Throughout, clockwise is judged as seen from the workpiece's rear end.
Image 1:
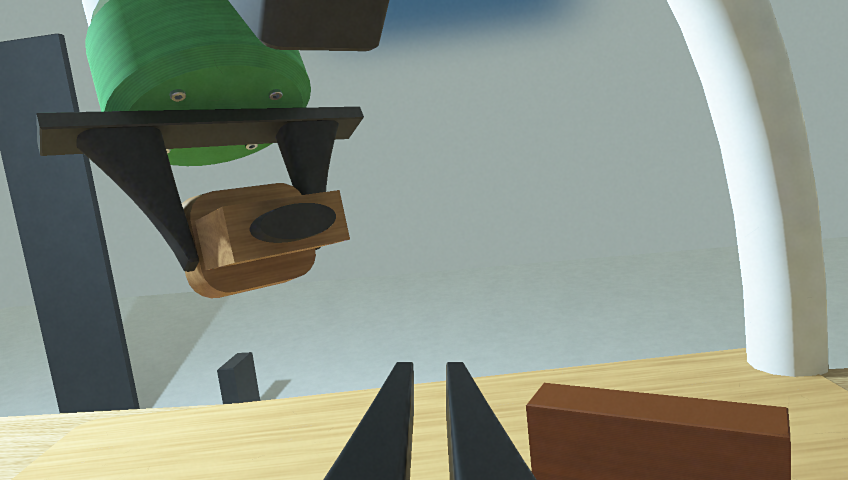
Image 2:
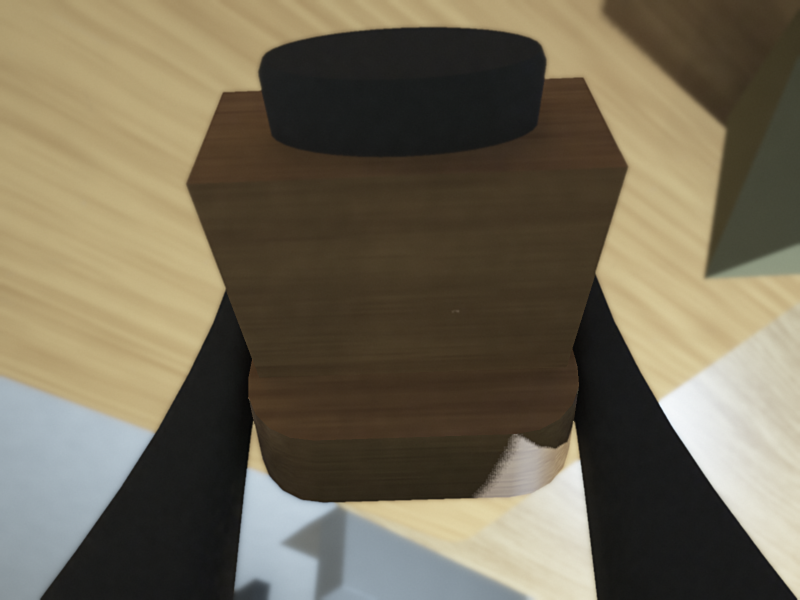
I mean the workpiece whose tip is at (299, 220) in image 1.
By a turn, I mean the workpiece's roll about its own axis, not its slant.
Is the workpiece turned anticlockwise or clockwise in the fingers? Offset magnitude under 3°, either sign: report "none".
none
